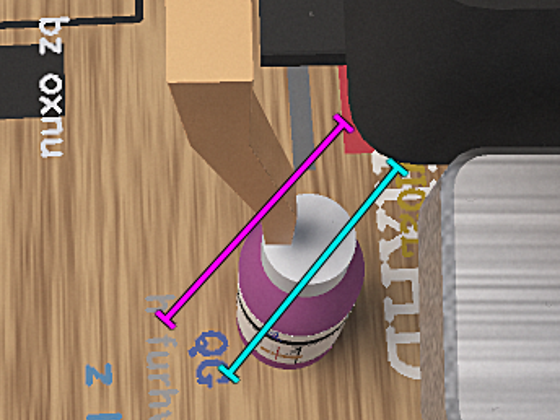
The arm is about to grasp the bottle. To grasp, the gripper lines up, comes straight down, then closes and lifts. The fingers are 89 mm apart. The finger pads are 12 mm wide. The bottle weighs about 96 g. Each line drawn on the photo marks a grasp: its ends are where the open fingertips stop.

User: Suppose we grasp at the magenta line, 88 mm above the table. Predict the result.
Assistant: It slips out as the fingers close.
